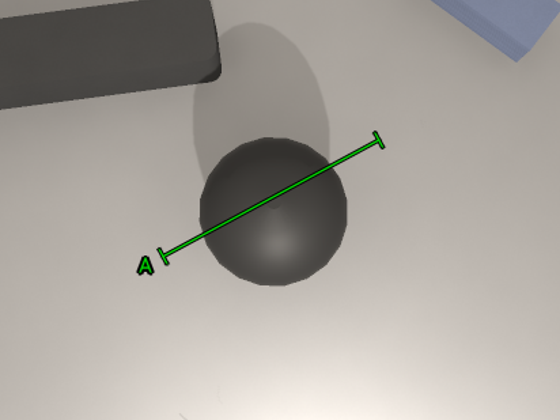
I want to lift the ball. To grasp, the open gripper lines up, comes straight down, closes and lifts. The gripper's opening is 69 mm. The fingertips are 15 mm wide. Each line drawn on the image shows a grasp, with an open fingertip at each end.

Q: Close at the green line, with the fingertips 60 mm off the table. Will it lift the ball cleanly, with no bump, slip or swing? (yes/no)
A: no
